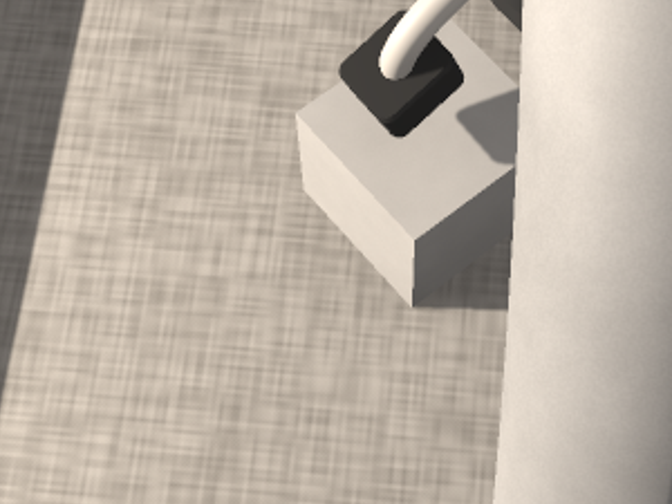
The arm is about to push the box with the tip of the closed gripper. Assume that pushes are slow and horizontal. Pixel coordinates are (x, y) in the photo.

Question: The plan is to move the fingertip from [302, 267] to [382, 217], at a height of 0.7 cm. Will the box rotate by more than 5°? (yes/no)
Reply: no
